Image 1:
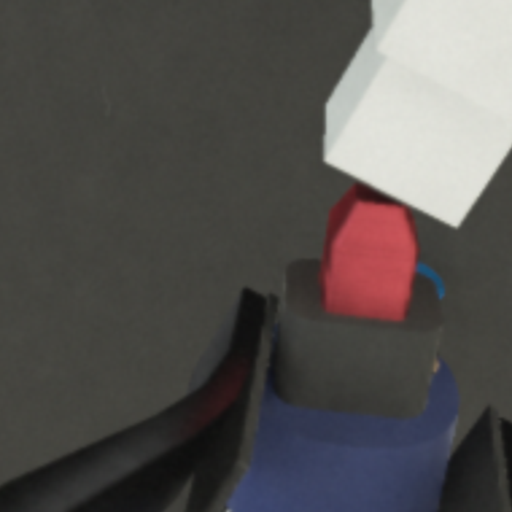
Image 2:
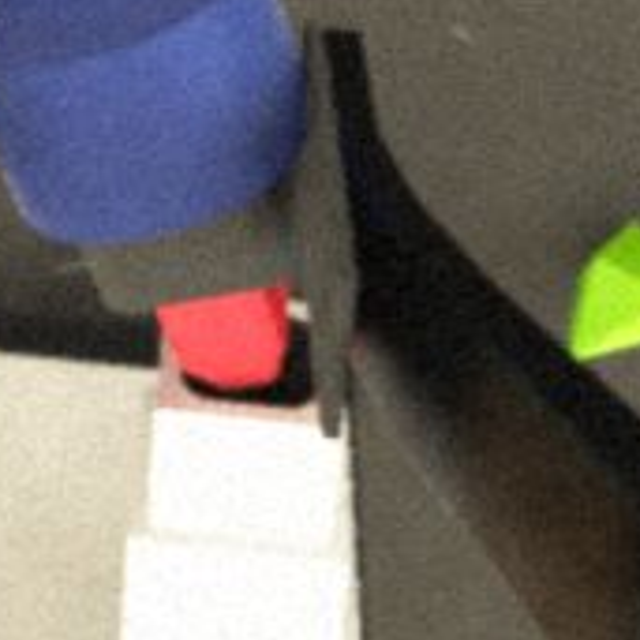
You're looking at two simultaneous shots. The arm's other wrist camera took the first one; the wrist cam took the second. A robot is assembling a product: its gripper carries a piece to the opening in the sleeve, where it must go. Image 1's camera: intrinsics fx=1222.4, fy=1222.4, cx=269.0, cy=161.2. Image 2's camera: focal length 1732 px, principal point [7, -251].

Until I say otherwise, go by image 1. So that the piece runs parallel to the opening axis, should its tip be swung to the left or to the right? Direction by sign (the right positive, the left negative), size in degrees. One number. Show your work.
Tip at [379, 194]
50 mm back along its center line: [327, 501]
If it were straight, that would be at [204, 469]
The difference has a component of 122.0 px to the right
At about 7.02 px/mm, that's 122.0 / 7.02 = 17.4 mm
Its tail end leans asin(17.4 / 50) = 20° that way, so its tip points to the left
Answer: +20
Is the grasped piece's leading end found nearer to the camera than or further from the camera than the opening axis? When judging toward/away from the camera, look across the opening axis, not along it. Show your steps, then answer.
Image 1: tip at [379, 194], opening at [388, 163]
Image 2: tip at [249, 363], opening at [249, 356]
Let g be the gap along the axis, d the offset away from image 1's camera, and s the offset to the right in image 1
s ≈ 1.1 mm
In image 1 it looks 3.8 mm out along the axis: 0.94 g - 0.34 d = 3.8
In image 2 it looks -0.7 mm out along the axis: 0.75 g + 0.63 d - 0.2 s = -0.7
Solving: g = 2.6 mm, d = -3.9 mm
Answer: Nearer
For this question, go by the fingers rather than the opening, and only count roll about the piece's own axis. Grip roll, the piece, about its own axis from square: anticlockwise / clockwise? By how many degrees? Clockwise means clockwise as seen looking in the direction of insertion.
Clockwise, 5°
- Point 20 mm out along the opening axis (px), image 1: [314, 281]
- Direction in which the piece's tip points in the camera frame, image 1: [0.11, -0.90, -0.42]
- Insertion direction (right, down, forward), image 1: [0.47, -0.80, -0.38]
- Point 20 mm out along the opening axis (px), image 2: [262, 202]
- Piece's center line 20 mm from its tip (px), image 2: [188, 208]
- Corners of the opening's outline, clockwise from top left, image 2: [190, 308], [309, 321], [312, 407], [185, 393]
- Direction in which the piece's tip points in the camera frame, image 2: [0.35, 0.89, 0.31]
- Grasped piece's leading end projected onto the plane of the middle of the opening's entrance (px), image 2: [247, 383]
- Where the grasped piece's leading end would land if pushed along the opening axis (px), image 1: [390, 177]
